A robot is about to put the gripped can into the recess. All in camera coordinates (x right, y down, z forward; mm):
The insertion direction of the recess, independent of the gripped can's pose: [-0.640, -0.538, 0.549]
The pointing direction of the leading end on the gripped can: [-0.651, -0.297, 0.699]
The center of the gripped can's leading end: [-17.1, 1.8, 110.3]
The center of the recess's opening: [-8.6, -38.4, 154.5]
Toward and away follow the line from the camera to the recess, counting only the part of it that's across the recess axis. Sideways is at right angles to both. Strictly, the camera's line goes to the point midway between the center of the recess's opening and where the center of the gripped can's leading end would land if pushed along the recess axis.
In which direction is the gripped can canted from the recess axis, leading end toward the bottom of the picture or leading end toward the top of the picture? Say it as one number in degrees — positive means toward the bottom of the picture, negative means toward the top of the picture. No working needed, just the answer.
12
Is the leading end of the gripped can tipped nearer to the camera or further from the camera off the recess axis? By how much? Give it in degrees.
11° further
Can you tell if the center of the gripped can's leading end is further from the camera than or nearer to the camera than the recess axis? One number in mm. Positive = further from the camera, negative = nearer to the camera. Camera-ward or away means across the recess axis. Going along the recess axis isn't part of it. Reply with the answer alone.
-28
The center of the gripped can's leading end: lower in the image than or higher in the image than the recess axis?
Lower
